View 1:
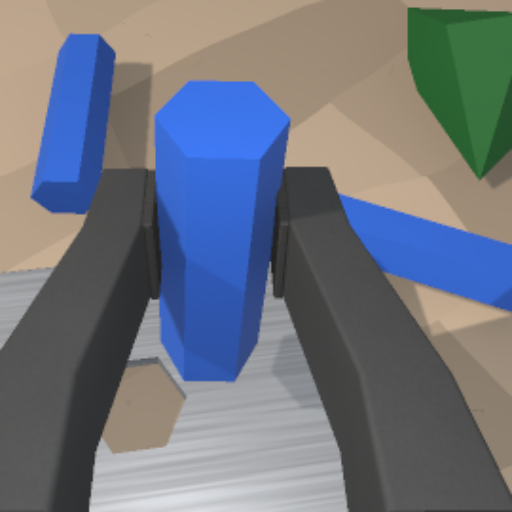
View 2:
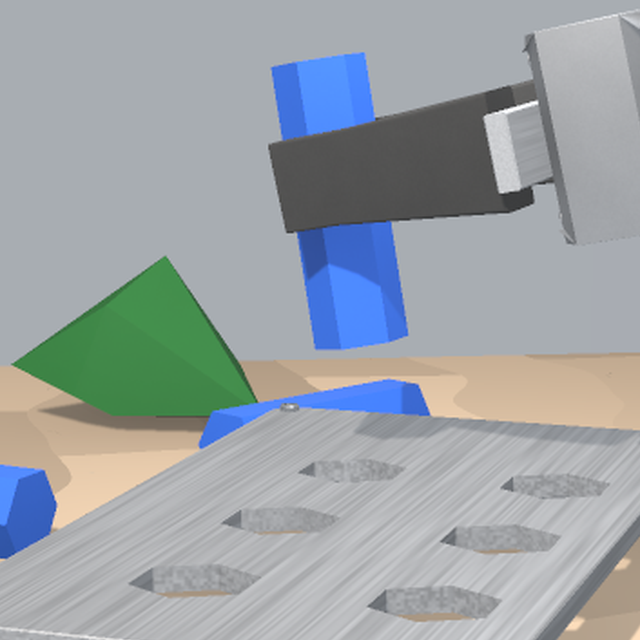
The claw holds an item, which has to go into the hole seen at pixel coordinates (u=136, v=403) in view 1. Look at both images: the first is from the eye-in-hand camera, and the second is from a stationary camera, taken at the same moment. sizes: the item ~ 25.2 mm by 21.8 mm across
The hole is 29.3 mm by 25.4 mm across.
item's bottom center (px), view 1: (209, 341)
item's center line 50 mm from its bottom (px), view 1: (216, 212)
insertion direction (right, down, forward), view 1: [-0.03, 0.62, 0.78]
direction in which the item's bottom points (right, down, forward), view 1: [-0.03, 0.75, 0.67]
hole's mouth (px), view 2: (352, 470)
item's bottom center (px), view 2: (361, 342)
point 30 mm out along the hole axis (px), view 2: (352, 356)
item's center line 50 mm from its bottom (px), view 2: (333, 157)
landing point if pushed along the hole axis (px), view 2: (361, 453)
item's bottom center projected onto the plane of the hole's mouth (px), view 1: (205, 380)

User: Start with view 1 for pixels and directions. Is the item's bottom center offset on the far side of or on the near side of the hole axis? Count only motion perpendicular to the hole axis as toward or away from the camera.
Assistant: far side

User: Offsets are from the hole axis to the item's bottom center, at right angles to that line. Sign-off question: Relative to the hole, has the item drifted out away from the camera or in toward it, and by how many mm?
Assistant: Out away from the camera, 5.2 mm

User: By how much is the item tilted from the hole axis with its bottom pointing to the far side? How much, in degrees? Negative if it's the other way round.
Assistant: -10.0

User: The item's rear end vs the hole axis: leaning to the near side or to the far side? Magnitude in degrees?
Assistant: far side, 10.0 degrees

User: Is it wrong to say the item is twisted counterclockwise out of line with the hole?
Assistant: Yes

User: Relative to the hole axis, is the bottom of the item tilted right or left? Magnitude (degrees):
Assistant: left, 0.8 degrees

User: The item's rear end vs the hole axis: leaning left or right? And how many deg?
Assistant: right, 0.8 degrees

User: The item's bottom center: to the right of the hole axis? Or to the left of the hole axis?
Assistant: right

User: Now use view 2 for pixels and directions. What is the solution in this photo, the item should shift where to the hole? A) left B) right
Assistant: A
